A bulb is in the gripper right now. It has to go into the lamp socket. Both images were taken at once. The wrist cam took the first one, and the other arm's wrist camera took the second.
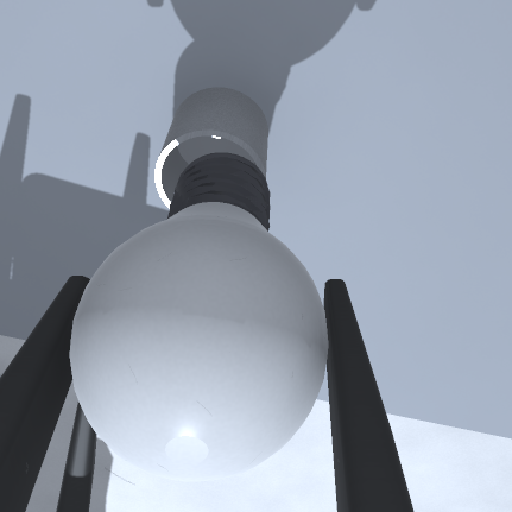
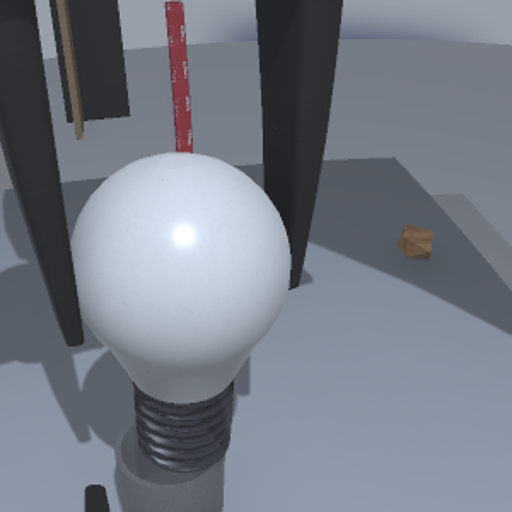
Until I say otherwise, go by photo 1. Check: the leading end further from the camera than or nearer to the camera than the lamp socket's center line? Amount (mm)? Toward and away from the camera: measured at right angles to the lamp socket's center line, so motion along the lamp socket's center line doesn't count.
Further, 1 mm
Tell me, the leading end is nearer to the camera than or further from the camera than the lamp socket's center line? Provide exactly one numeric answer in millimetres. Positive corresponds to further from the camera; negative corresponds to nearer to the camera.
1
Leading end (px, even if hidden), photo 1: (223, 191)
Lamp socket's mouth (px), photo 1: (210, 180)
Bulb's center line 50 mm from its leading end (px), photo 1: (205, 318)
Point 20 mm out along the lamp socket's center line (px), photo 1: (202, 220)
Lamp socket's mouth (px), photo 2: (169, 446)
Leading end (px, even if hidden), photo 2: (184, 439)
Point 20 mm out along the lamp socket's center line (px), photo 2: (166, 394)
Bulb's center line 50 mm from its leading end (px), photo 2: (180, 286)
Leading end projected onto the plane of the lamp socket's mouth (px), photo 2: (184, 447)
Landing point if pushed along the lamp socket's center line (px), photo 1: (224, 185)
